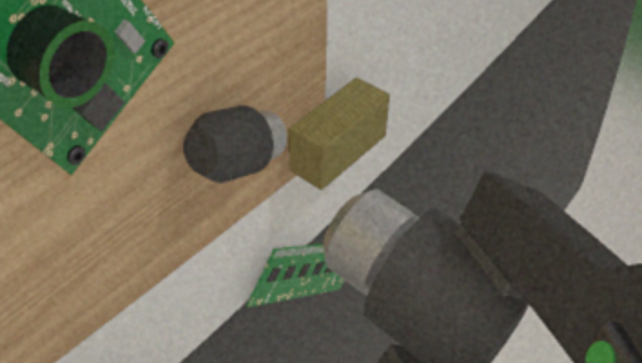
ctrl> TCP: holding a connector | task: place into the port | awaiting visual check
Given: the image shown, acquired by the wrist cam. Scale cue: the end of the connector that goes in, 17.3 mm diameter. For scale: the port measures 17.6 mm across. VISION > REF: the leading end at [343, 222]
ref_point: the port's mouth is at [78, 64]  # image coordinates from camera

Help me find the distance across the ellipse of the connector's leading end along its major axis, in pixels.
64 px
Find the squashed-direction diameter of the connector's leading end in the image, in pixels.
22 px
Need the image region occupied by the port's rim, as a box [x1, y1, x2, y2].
[48, 30, 106, 98]
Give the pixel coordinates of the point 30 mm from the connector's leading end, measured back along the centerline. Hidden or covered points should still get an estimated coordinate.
[473, 316]
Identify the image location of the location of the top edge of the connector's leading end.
[361, 195]
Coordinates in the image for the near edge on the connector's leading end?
[334, 216]
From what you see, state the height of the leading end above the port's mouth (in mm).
76.0 mm
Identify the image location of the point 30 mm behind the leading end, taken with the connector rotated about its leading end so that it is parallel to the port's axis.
[475, 312]
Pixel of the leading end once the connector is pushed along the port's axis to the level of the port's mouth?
[91, 69]
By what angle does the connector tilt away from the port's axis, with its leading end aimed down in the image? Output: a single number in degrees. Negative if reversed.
-1
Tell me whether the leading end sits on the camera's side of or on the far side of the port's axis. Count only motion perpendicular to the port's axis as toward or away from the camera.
far side
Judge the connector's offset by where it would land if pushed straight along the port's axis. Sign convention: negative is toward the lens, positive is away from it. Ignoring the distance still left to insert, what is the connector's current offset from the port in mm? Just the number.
4.5
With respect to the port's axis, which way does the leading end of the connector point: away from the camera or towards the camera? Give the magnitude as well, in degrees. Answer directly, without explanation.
towards, 3 deg
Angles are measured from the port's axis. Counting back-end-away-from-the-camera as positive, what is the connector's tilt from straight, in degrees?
3 degrees
